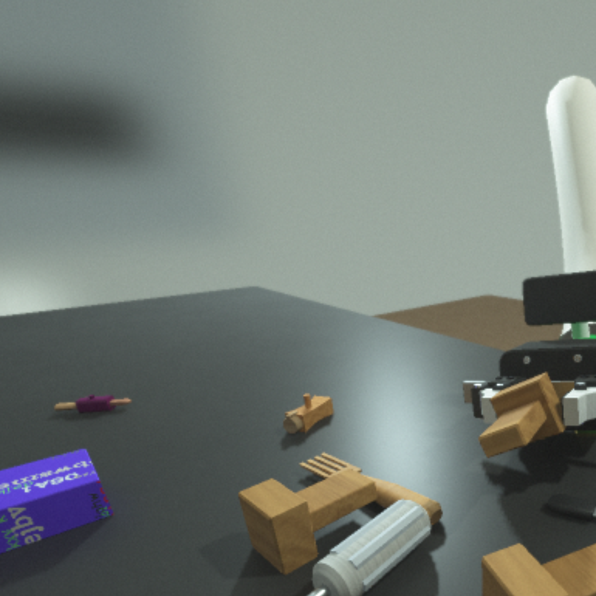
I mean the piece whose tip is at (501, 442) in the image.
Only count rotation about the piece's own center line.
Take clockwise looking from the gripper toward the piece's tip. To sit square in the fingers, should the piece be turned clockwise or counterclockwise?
Counterclockwise

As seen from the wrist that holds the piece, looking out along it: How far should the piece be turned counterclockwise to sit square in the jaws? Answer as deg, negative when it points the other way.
19.6

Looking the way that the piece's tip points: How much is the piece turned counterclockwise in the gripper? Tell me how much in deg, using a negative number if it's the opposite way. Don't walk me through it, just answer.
-19.6

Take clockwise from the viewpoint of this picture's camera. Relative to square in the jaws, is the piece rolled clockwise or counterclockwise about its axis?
Counterclockwise
